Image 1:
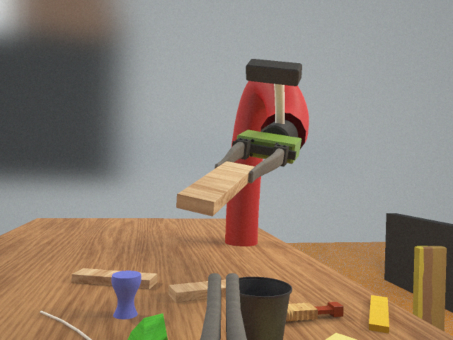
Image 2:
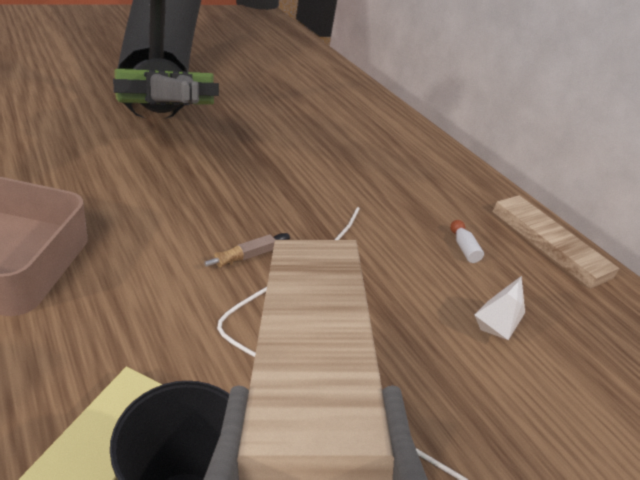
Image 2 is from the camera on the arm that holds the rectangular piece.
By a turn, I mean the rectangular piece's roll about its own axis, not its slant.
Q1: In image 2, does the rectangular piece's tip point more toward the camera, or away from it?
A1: Away
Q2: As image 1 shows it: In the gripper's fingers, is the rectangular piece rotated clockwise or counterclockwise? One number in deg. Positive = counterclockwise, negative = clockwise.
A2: 0
